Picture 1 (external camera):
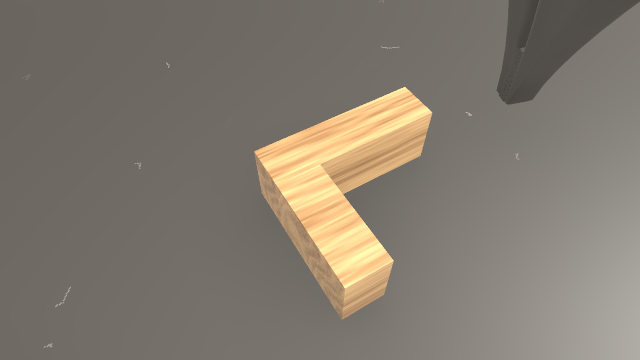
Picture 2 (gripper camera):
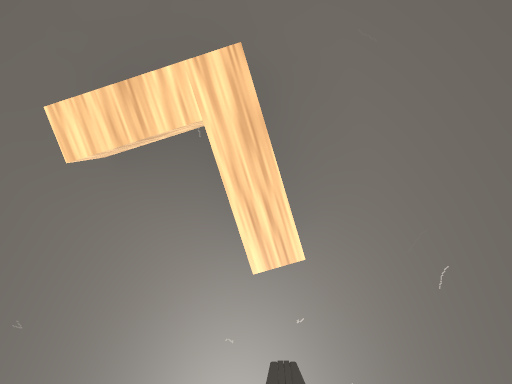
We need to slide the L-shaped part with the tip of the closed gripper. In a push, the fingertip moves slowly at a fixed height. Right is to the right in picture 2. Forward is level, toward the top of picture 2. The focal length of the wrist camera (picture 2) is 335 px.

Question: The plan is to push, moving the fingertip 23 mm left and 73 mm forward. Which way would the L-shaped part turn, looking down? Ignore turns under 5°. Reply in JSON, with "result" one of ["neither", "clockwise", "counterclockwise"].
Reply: {"result": "neither"}
